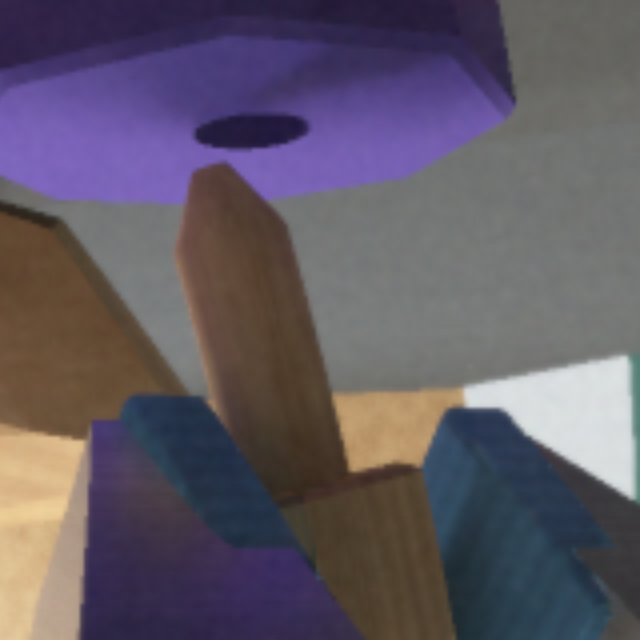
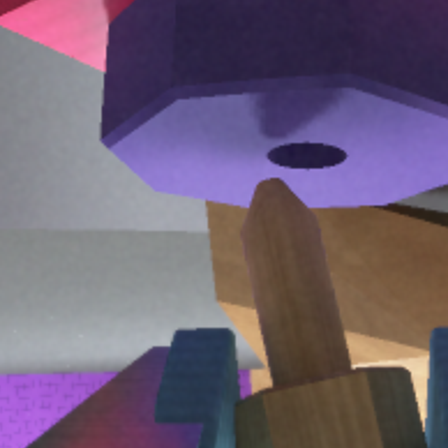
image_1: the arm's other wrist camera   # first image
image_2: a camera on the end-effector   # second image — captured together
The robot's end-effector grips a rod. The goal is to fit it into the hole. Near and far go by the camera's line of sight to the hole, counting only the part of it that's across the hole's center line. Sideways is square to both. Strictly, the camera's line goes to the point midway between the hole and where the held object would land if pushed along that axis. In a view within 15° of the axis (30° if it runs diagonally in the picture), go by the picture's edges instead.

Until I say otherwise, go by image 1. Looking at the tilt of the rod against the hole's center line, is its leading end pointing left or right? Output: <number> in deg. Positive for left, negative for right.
11
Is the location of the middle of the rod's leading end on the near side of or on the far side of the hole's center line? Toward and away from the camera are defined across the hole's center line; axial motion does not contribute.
Near side
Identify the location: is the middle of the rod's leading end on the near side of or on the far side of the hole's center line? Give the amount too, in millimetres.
2 mm to the near side
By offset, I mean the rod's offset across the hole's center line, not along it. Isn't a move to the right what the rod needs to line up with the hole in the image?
Yes
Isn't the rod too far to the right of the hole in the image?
No
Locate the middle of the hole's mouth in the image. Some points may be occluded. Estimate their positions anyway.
(252, 131)
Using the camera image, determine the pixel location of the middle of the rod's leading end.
(209, 168)
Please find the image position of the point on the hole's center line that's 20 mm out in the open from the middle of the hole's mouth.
(280, 472)
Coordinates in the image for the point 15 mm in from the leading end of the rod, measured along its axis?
(278, 422)
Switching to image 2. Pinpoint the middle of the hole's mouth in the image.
(306, 156)
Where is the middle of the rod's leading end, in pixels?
(269, 182)
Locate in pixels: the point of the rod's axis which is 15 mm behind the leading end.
(304, 342)
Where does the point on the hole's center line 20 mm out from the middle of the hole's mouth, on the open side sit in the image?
(306, 374)
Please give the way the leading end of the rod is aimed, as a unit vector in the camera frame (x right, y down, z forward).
[-0.22, -0.97, 0.05]
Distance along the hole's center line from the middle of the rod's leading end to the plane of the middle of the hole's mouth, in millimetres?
3 mm
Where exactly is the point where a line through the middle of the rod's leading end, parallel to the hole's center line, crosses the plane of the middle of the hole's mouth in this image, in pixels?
(269, 156)
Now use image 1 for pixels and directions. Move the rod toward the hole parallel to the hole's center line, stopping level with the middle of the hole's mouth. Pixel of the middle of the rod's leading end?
(204, 126)
